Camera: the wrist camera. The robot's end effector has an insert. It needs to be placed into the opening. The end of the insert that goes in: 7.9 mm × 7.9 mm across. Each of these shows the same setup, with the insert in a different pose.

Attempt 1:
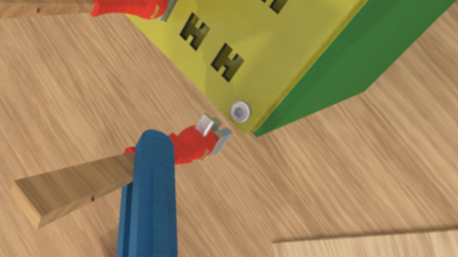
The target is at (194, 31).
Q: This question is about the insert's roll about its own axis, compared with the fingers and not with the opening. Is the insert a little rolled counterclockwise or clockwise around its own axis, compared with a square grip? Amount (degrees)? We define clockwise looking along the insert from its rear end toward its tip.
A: Counterclockwise, 5°

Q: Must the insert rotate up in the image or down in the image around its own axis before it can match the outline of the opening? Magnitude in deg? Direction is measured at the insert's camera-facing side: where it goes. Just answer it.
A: Down, 5°

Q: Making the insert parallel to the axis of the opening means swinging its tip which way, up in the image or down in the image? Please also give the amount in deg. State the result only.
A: 0°

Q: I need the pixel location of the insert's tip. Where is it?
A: (219, 133)

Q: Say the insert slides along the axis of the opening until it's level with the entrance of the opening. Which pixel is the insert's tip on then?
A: (223, 132)

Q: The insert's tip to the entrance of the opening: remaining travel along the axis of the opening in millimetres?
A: 2.7 mm

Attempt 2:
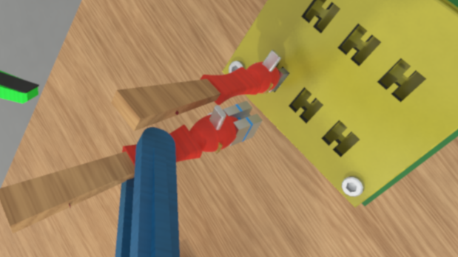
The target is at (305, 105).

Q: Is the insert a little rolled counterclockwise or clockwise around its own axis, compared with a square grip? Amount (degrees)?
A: Clockwise, 1°

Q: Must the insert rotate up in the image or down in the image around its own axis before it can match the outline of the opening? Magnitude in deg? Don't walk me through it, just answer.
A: 0°

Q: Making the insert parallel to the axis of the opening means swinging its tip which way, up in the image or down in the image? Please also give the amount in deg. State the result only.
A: Down, 1°

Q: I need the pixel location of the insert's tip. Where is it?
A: (250, 119)

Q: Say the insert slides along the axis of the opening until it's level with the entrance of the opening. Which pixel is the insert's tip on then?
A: (300, 101)

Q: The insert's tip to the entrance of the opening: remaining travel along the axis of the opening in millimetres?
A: 29.2 mm

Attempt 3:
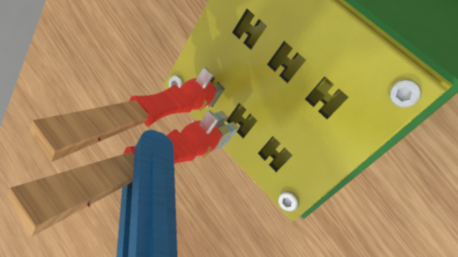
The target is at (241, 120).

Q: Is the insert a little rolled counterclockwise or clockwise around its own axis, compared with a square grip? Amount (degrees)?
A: 0°

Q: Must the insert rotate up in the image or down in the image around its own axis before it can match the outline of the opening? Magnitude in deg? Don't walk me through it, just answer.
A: 0°

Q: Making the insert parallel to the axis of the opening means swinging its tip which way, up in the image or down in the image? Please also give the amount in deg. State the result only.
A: 0°

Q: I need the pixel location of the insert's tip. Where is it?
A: (224, 127)

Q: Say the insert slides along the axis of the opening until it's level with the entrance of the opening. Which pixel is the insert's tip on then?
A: (241, 120)

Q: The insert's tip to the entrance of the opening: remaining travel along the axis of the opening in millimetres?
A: 9.3 mm

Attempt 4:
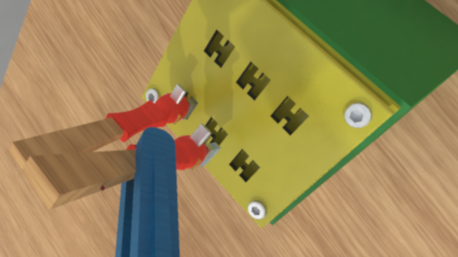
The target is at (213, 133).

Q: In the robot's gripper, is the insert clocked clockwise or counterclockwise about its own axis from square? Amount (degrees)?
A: 0°

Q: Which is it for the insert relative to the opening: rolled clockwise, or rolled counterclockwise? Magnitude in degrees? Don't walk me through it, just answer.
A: Counterclockwise, 1°

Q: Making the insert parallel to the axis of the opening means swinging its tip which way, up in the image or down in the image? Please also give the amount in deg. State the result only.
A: Up, 7°

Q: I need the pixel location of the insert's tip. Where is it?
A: (206, 148)

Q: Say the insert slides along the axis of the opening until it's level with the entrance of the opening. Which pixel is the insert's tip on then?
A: (221, 140)

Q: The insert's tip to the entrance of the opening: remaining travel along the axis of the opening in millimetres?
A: 9.0 mm

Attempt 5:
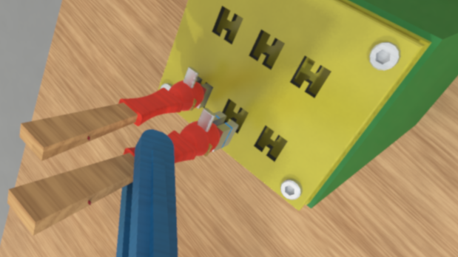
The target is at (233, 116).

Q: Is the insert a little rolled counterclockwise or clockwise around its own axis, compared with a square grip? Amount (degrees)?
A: Counterclockwise, 9°

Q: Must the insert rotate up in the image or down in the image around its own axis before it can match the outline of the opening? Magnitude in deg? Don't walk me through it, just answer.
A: Up, 1°

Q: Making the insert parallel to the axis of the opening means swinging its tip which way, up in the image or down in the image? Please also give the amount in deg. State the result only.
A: 0°

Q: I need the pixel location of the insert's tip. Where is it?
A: (224, 127)

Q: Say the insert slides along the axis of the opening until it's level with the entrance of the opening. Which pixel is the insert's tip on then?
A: (240, 121)

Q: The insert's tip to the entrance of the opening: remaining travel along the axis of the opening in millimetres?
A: 8.6 mm

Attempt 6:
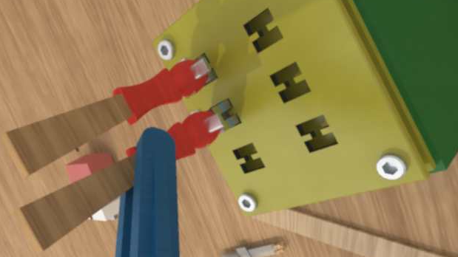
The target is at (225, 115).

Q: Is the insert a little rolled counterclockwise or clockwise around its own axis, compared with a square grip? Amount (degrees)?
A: Clockwise, 24°

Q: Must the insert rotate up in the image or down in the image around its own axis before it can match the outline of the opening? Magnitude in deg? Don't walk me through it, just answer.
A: 0°

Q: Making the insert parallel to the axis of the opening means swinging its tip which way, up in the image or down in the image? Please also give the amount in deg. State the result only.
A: 0°

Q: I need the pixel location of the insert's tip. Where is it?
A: (224, 115)

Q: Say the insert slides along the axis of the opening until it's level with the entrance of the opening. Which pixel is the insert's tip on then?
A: (225, 114)

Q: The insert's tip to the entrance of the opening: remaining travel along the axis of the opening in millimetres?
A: 0.2 mm

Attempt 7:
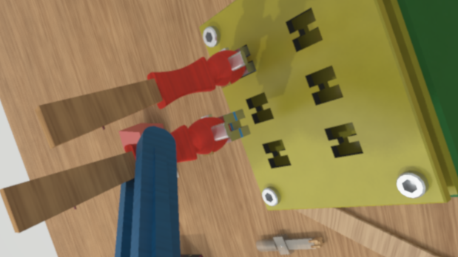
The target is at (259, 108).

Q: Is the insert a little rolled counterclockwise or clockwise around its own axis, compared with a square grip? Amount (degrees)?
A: Clockwise, 30°

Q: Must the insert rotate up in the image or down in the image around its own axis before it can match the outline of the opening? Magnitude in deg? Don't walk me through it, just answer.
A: Up, 1°

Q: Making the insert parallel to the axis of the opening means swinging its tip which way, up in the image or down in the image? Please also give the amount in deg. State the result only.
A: Up, 2°

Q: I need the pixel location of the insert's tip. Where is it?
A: (238, 123)

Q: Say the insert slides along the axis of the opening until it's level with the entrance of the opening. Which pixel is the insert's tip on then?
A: (261, 114)

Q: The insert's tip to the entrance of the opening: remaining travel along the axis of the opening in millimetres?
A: 10.4 mm

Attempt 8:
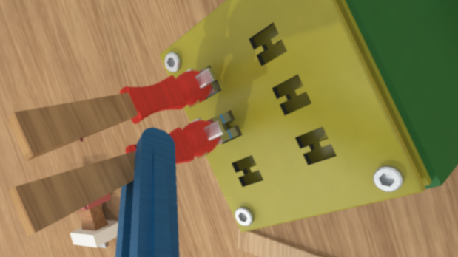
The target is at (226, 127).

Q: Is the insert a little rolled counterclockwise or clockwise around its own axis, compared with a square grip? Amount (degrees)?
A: Clockwise, 23°

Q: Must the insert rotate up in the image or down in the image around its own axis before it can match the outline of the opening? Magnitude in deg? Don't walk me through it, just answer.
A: 0°

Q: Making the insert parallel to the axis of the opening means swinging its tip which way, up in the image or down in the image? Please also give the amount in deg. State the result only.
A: 0°

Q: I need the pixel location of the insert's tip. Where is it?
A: (224, 128)

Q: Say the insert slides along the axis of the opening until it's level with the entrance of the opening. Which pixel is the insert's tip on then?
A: (227, 126)

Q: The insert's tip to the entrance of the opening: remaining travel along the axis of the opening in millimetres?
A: 1.7 mm
